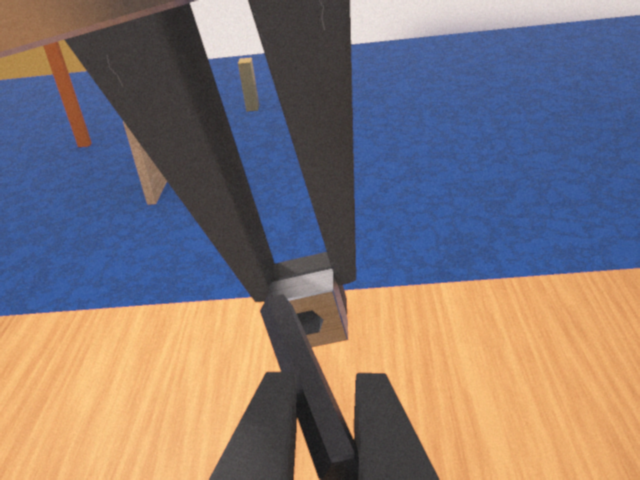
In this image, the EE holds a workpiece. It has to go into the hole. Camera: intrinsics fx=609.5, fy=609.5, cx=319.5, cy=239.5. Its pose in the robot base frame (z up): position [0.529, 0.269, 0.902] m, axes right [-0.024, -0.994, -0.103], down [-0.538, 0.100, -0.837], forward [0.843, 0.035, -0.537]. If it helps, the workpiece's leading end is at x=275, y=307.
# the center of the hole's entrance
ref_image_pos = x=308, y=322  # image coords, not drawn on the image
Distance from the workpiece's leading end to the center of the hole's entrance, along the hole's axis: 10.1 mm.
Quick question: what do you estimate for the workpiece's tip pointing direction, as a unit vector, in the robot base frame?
[0.96, 0.25, -0.14]
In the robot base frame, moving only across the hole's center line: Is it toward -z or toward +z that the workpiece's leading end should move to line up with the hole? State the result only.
-z
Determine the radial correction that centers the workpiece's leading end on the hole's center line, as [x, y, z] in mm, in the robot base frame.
[-1.4, -6.5, -12.5]
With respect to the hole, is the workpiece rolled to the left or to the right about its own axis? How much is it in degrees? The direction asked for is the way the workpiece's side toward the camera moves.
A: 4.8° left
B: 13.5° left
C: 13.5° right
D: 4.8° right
C
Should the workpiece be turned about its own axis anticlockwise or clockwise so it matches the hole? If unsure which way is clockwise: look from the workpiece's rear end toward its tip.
anticlockwise
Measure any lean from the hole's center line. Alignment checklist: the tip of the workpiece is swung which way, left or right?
left
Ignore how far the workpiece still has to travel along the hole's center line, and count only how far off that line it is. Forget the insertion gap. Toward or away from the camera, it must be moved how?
Away from the camera
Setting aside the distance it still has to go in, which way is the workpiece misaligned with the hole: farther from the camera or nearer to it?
Nearer
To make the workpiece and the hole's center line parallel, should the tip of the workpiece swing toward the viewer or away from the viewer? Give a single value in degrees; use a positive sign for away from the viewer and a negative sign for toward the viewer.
-6.1
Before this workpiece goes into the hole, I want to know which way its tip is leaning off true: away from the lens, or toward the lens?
Away from the lens
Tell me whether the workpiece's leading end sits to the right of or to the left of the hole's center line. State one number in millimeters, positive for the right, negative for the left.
-8.9
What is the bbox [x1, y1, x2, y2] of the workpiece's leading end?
[262, 295, 289, 319]
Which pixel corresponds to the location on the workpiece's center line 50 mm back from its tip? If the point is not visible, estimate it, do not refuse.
x=329, y=439
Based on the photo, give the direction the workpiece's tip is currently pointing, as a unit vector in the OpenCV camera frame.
[-0.26, -0.38, 0.89]
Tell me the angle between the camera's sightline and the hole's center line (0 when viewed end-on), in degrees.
35.3°
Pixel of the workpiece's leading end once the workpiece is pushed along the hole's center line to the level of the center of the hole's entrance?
x=278, y=286
